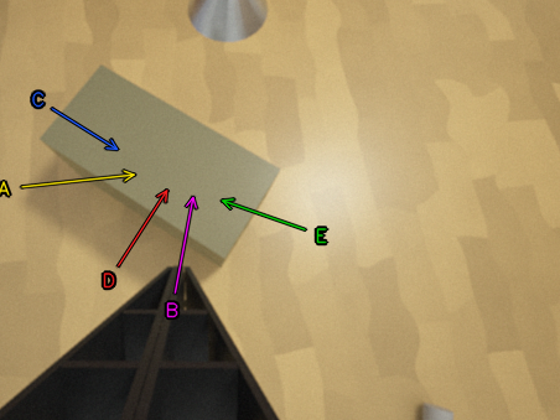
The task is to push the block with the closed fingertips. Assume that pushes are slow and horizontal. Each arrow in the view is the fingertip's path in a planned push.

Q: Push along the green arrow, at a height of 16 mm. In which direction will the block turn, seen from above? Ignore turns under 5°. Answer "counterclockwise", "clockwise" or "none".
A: none
